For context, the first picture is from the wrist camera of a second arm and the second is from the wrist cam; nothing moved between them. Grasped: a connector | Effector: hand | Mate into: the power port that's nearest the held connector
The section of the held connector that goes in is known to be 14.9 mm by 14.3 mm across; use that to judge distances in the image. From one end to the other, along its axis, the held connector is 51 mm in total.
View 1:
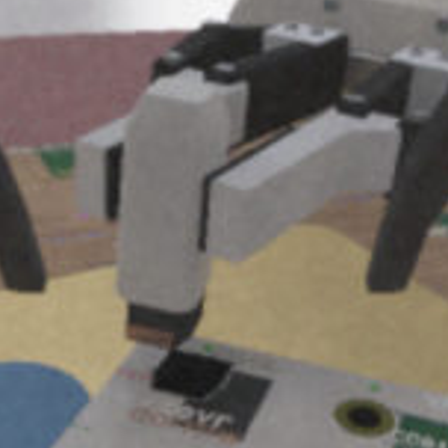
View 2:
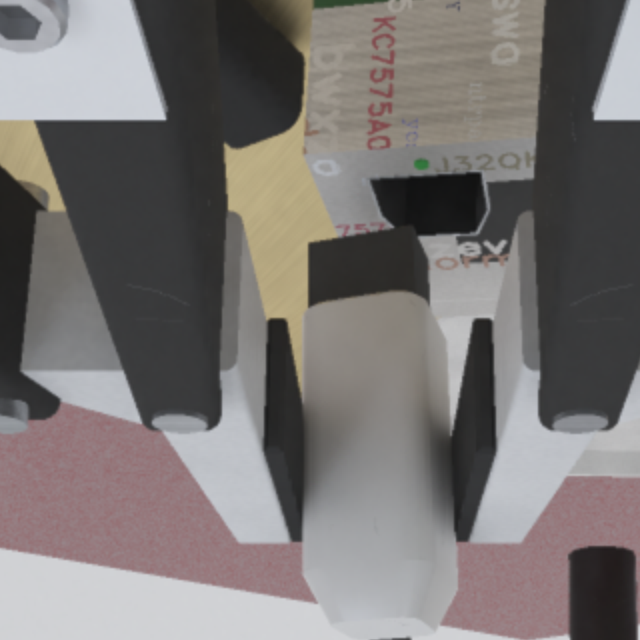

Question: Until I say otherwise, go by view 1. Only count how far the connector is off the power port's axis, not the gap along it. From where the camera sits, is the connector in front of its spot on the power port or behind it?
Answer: behind

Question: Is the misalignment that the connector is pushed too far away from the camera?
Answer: Yes

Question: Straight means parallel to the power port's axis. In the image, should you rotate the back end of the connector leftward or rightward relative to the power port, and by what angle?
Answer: Leftward, 4°

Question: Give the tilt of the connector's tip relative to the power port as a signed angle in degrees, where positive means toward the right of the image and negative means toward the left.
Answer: -4°

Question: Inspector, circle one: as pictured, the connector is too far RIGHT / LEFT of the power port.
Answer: Left

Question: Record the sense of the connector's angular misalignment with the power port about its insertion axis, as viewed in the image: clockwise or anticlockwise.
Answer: anticlockwise

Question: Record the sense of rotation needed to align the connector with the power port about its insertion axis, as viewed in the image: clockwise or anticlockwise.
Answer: clockwise
